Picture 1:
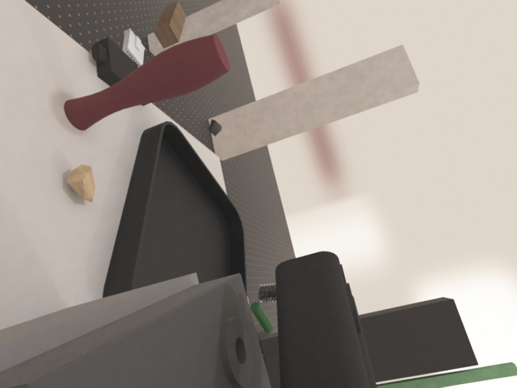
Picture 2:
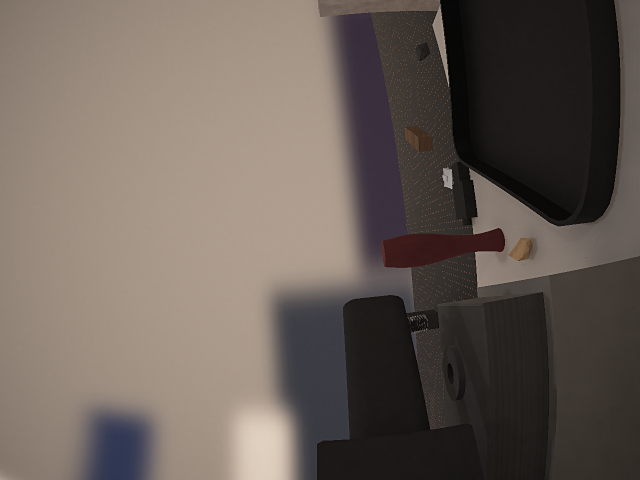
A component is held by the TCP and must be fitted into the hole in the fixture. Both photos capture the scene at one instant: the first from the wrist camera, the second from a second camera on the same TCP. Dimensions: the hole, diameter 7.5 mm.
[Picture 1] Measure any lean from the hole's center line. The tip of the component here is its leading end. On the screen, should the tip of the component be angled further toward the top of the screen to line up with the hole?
No
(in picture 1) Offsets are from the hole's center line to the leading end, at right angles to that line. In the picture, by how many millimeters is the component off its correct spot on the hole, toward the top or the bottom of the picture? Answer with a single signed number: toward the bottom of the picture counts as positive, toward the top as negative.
-15 mm
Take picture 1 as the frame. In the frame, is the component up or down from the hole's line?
It's up from the line in the frame.
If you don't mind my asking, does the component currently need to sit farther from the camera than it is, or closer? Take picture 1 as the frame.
closer
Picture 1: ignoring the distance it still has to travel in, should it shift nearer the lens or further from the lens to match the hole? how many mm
nearer the lens, 15 mm
